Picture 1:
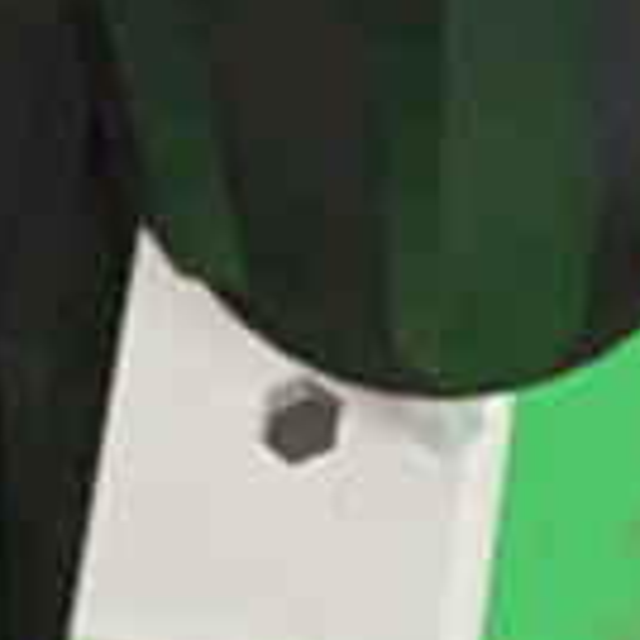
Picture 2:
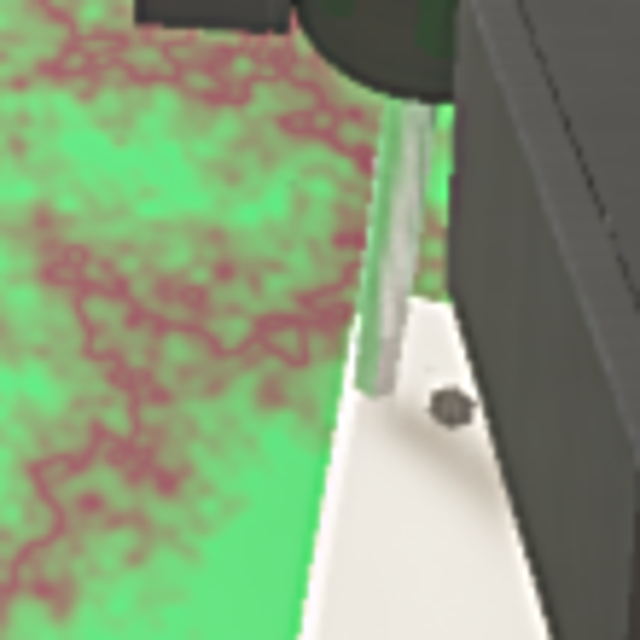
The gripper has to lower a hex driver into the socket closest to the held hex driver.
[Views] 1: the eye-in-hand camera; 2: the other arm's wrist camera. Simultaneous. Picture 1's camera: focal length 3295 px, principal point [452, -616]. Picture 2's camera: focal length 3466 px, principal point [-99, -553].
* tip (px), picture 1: [444, 412]
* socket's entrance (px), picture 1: [299, 420]
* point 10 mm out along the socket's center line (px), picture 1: [288, 371]
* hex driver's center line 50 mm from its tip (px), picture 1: [445, 114]
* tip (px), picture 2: [373, 380]
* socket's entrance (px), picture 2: [452, 407]
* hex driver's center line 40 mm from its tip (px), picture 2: [411, 100]
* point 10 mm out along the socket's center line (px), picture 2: [464, 344]
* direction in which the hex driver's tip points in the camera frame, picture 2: [0.01, 0.75, 0.66]
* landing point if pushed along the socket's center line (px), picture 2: [370, 397]
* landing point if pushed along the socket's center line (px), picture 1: [445, 425]

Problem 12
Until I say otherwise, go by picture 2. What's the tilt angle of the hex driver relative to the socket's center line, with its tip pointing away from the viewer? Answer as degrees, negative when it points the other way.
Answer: -1

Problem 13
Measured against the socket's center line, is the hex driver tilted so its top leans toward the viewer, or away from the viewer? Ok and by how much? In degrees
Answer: away, 1 degree

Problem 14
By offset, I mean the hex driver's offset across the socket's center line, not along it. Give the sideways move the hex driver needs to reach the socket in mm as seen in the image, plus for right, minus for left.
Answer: +7.2 mm

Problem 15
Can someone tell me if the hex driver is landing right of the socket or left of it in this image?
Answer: It's landing left of it.

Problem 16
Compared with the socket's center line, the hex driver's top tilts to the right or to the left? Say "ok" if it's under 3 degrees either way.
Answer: ok

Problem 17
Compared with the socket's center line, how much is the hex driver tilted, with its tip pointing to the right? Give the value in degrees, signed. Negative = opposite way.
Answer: 1
